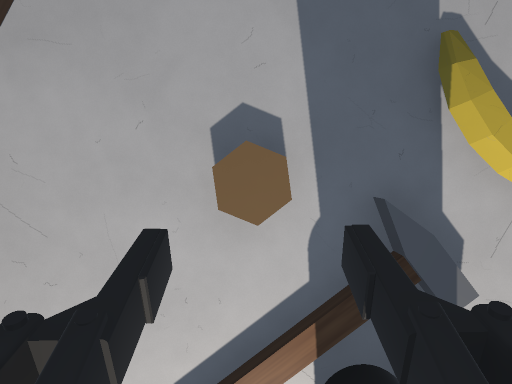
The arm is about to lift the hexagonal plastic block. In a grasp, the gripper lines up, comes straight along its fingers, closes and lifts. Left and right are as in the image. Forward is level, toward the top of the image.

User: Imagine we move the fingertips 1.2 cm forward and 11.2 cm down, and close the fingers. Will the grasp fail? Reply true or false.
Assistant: true

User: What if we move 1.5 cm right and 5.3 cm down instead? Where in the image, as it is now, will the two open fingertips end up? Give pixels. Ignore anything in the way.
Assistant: (227, 225) and (346, 223)

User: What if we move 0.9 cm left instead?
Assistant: (142, 249) and (314, 245)

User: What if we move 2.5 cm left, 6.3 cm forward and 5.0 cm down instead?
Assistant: (141, 92) and (265, 89)

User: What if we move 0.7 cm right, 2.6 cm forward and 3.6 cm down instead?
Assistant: (205, 171) and (339, 169)
